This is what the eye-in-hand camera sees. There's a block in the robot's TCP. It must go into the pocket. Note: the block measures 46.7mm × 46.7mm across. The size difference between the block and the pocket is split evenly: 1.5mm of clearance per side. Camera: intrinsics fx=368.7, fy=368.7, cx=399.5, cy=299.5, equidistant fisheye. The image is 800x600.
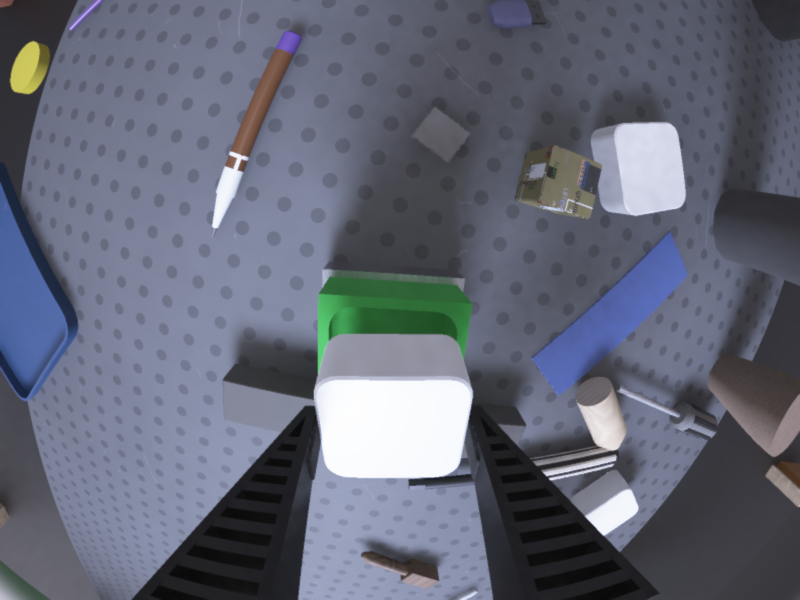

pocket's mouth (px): [390, 368]
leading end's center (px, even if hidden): [392, 387]
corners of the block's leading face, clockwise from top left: [325, 334], [459, 335], [447, 428], [336, 428]
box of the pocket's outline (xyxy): [328, 305, 460, 421]
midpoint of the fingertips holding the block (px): [392, 417]
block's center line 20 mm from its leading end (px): [392, 426]
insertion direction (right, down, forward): [-0.04, -0.28, 0.96]
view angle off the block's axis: 40 degrees
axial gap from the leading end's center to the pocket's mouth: 13 mm
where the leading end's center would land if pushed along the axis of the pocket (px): [391, 371]
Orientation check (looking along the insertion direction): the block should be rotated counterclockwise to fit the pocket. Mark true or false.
False
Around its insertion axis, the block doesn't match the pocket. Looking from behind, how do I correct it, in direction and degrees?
Clockwise by 4°
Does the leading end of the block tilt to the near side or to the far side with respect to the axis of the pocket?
near side
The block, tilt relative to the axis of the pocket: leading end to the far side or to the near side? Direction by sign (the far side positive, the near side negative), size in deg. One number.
-10
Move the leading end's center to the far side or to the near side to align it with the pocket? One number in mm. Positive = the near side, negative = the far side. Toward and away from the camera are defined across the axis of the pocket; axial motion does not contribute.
1
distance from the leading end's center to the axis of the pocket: 1 mm
